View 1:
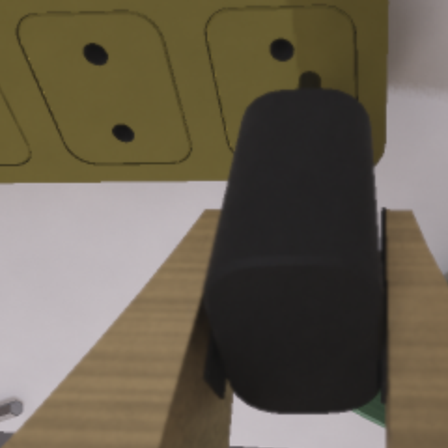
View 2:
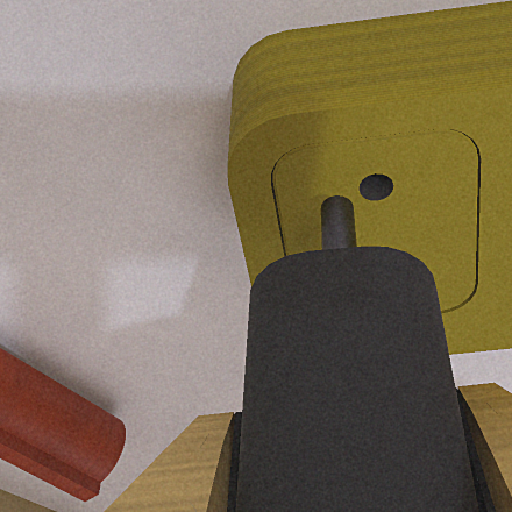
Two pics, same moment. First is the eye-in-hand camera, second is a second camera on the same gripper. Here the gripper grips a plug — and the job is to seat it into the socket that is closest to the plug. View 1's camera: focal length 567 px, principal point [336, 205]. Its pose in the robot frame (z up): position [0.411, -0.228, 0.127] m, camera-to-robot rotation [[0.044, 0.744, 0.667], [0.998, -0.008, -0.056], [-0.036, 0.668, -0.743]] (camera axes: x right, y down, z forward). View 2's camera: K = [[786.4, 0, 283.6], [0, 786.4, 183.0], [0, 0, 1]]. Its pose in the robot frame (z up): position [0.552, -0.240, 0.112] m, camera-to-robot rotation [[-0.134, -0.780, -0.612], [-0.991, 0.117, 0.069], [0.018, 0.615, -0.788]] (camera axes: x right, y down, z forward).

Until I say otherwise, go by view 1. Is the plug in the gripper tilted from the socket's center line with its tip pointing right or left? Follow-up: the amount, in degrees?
left, 2 degrees

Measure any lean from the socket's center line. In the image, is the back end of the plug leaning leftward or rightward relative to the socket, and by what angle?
Rightward, 2°

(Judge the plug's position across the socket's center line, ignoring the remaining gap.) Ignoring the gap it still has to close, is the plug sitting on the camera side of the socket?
No

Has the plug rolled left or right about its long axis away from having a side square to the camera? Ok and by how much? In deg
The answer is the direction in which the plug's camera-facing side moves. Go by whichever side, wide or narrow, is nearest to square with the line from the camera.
left, 7 degrees

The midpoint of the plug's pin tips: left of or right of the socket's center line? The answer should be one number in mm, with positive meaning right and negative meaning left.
+6.3

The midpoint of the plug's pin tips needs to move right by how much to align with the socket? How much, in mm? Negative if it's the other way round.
-6.3
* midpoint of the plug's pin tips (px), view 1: [313, 122]
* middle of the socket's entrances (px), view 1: [286, 92]
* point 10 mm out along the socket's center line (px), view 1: [281, 119]
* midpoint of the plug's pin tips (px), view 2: [343, 257]
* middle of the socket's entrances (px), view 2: [380, 236]
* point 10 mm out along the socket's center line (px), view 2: [388, 284]
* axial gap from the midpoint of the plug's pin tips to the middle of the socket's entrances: 6.6 mm
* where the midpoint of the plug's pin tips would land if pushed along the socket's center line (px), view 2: [339, 226]
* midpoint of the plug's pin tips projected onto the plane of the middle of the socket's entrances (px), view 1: [315, 104]

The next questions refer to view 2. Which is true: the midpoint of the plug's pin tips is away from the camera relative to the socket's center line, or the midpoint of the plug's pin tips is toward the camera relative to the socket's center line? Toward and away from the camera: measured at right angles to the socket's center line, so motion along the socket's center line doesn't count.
toward

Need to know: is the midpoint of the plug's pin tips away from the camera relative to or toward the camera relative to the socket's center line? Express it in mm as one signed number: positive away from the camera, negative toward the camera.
-3.2
